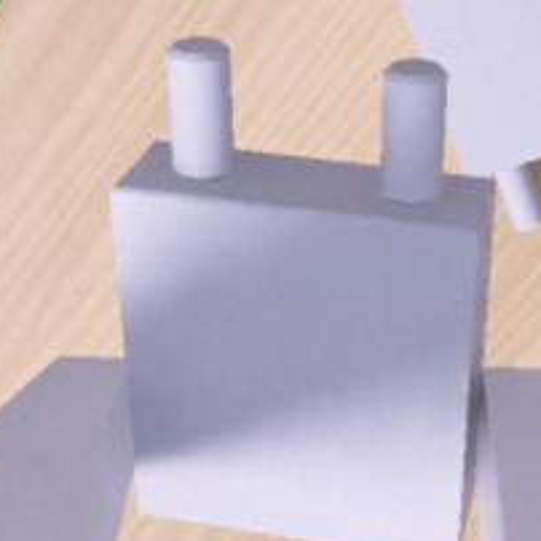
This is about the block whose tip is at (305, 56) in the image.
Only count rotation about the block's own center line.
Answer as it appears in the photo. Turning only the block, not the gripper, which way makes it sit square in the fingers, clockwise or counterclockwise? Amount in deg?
Counterclockwise, 11.6 deg
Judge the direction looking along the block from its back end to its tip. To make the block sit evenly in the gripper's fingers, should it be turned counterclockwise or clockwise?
Clockwise
